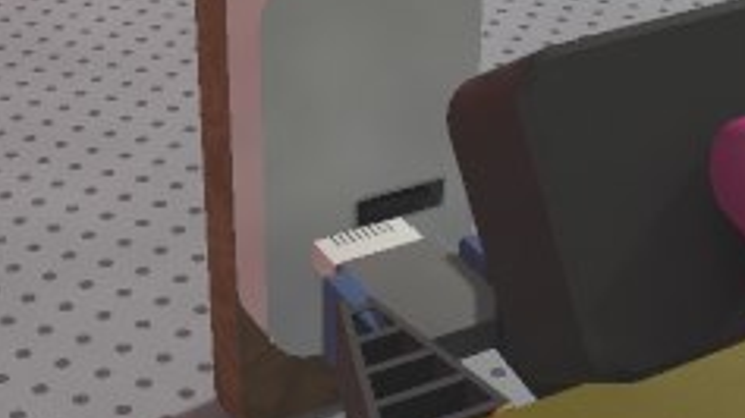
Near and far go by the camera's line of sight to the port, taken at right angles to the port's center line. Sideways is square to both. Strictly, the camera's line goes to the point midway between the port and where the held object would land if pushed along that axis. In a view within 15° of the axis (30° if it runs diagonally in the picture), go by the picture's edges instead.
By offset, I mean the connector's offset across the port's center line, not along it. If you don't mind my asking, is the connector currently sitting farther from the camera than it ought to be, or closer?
closer

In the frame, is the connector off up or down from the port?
down

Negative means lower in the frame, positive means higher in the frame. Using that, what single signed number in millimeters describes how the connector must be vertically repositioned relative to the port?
+11.5 mm
